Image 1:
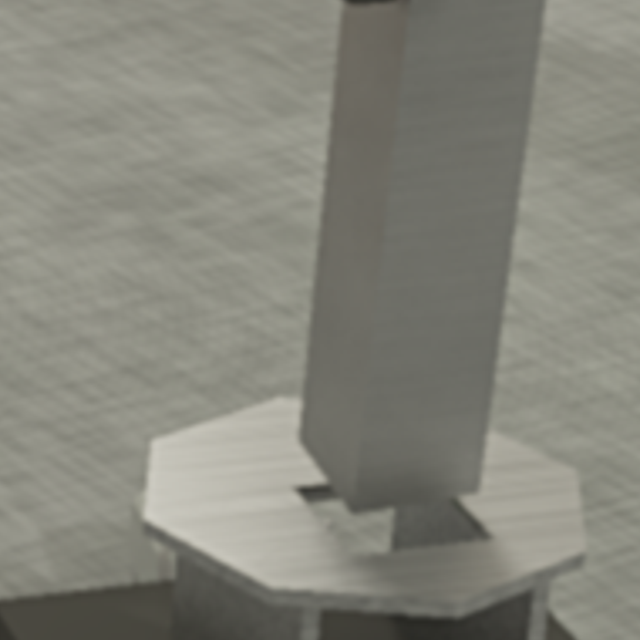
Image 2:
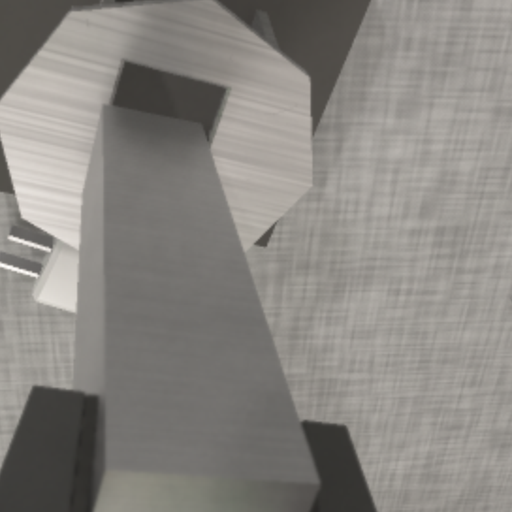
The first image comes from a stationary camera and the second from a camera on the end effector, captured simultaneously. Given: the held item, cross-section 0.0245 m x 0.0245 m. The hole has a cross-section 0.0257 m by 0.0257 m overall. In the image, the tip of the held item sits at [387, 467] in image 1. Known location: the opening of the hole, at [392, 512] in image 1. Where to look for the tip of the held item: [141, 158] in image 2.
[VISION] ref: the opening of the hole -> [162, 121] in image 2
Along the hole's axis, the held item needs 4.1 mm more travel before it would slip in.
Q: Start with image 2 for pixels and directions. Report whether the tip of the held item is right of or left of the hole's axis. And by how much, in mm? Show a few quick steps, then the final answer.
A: Tip at [141, 158], hole at [162, 121]
Gap along the axis ≈ 4.1 mm
Pushed straight in, it lands at [142, 150]
Its miss has a component of 19.6 px left
Scale that way ≈ 4.02 px/mm
Offset = 19.6 / 4.02 = 4.9 mm
Answer: left, 4.9 mm
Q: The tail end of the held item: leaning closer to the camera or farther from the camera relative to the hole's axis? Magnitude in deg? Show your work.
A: If it were straight, the held item would be seen about 31° from end-on
It's seen about 24° from end-on
Its tail end leans 31 - 24 = 7° closer to the camera, so its tip points farther from the camera
Answer: closer, 7°
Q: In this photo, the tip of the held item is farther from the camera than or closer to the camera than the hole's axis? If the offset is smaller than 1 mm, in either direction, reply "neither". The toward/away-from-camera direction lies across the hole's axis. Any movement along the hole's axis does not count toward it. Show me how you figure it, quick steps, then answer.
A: Image 2: tip at [141, 158], hole at [162, 121]
Image 1: tip at [387, 467], hole at [392, 512]
Let g be the gap along the axis, d the offset away from image 2's camera, and s the offset to the right in image 2
s ≈ -4.9 mm
In image 2 it looks 9.3 mm out along the axis: 0.47 g + 0.88 d + 0.02 s = 9.3
In image 1 it looks 7.9 mm out along the axis: 0.9 g + 0.34 d - 0.28 s = 7.9
Solving: g = 4.0 mm, d = 8.5 mm
Answer: farther
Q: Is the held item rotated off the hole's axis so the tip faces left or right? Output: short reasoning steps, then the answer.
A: Tip at [141, 158]
50 mm back along its center line: [154, 267]
If it were straight, that would be at [134, 293]
The difference has a component of 19.3 px right
At about 5.33 px/mm, that's 19.3 / 5.33 = 3.6 mm
Its tail end leans asin(3.6 / 50) = 4° that way, so its tip points left
Answer: left
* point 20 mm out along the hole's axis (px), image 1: [402, 409]
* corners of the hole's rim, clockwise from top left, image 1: [297, 488], [430, 474], [489, 537], [353, 552]
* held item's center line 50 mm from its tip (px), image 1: [416, 222]
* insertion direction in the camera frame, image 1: [-0.05, 0.88, 0.48]
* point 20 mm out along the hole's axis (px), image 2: [162, 163]
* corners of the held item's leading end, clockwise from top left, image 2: [102, 103], [201, 123], [177, 209], [81, 193]
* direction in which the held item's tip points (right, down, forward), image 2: [-0.19, -0.39, 0.90]
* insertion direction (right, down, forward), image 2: [-0.11, -0.49, 0.86]
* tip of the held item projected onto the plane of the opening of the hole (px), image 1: [385, 487]
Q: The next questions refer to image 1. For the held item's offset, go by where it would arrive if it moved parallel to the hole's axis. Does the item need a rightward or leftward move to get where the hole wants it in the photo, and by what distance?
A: Rightward, 1.6 mm
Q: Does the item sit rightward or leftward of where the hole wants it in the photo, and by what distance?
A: Leftward, 1.6 mm
